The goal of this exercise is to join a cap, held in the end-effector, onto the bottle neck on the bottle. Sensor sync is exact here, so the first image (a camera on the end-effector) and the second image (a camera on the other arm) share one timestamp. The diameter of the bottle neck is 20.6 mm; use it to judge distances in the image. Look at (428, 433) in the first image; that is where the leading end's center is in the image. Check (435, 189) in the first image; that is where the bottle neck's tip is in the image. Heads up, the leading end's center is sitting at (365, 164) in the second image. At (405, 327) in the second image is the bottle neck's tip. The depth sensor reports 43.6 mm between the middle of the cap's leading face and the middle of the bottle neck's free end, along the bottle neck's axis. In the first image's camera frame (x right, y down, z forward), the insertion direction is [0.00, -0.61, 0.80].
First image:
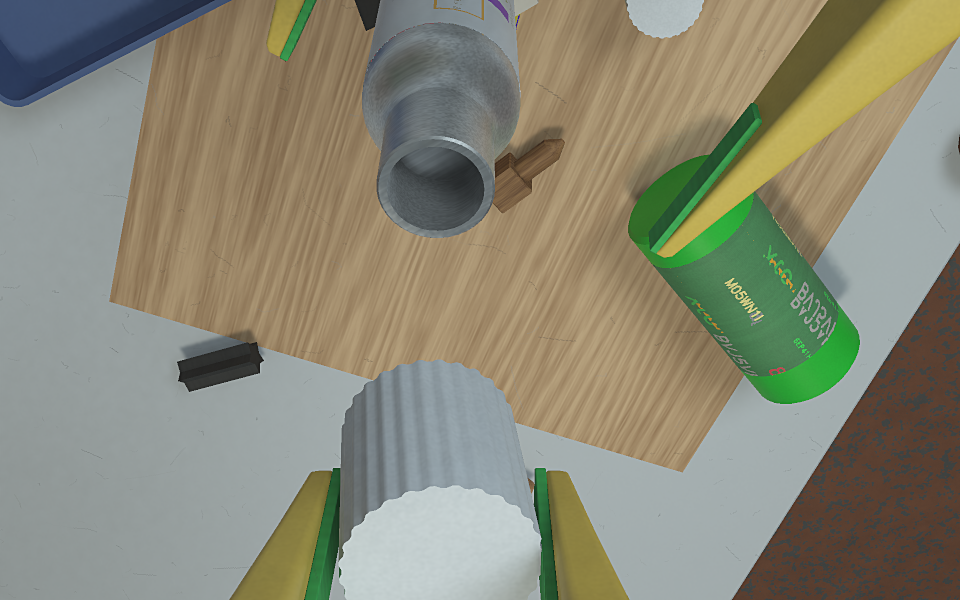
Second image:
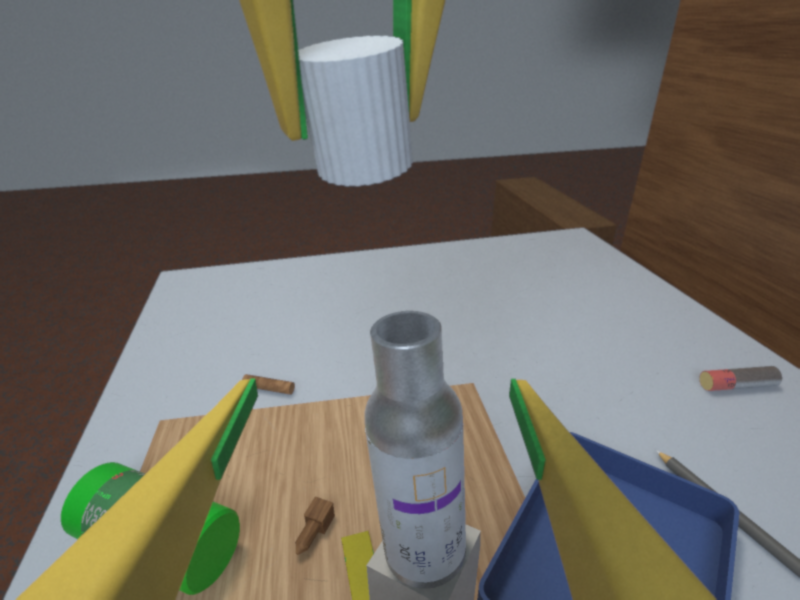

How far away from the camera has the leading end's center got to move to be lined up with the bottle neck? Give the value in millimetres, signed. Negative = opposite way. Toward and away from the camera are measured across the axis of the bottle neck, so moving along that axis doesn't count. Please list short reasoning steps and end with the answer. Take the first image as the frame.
The first image: leading end at (428, 433), bottle neck at (435, 189)
The second image: leading end at (365, 164), bottle neck at (405, 327)
Let g be the gap along the axis, d the offset away from the first image's camera, and s the offset to the right in the first image
s ≈ 1.2 mm
In the first image it looks 35.8 mm out along the axis: 0.52 g + 0.85 d - 0.01 s = 35.8
In the second image it looks 44.4 mm out along the axis: 0.85 g + 0.48 d - 0.19 s = 44.4
Solving: g = 43.9 mm, d = 15.3 mm
Answer: -15.3
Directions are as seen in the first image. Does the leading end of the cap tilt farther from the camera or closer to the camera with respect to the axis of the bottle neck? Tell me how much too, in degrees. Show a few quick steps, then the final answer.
If it were straight, the cap would be seen about 45° from end-on
It's seen about 36° from end-on
Its rear end leans 45 - 36 = 9° closer to the camera, so its leading end points farther from the camera
Answer: farther, 9°
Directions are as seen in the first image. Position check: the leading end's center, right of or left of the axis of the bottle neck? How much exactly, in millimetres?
right, 1.2 mm
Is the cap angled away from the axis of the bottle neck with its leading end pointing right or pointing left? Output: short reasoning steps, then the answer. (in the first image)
Leading end at (428, 433)
20 mm back along its center line: (437, 522)
If it were straight, that would be at (422, 539)
The difference has a component of 14.0 px right
At about 7.59 px/mm, that's 14.0 / 7.59 = 1.8 mm
Its rear end leans asin(1.8 / 20) = 5° that way, so its leading end points left
Answer: left
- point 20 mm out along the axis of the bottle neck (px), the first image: (431, 256)
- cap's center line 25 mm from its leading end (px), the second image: (349, 63)
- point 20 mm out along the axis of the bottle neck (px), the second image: (399, 263)
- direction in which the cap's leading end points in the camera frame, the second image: [0.10, 0.78, 0.62]
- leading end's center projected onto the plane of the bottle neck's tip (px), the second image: (381, 306)
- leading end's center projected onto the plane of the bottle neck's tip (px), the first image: (438, 263)
